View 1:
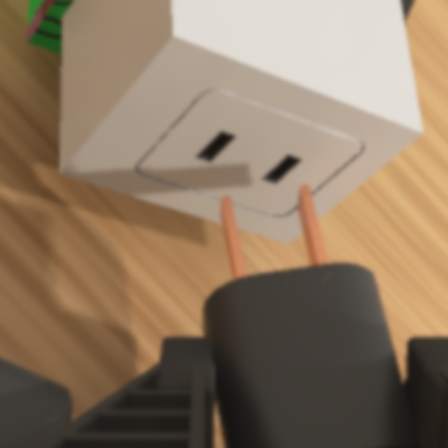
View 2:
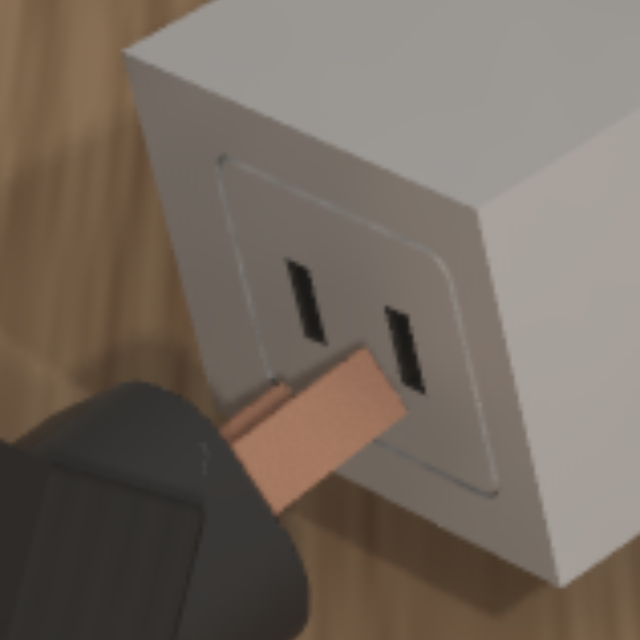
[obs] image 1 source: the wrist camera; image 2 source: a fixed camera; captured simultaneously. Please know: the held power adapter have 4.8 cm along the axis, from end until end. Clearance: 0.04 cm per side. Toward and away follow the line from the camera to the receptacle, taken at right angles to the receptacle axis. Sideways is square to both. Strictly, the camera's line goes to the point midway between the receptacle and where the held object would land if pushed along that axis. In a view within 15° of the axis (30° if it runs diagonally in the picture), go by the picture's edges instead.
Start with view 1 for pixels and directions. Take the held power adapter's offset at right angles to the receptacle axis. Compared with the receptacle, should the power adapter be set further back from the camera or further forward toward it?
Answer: Further forward
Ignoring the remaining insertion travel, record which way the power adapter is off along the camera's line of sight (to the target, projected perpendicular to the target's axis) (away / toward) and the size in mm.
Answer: Away, 4 mm
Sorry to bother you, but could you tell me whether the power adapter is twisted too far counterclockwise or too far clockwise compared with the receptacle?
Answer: Counterclockwise
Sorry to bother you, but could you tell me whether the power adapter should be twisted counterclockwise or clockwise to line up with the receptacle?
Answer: Clockwise
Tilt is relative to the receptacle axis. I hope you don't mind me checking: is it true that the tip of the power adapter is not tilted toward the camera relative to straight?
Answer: No
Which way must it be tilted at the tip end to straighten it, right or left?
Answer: right
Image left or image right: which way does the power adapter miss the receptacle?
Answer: Image right
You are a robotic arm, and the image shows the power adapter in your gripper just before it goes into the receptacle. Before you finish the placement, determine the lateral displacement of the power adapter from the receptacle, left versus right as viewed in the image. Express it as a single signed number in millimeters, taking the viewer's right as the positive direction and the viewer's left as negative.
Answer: +2 mm
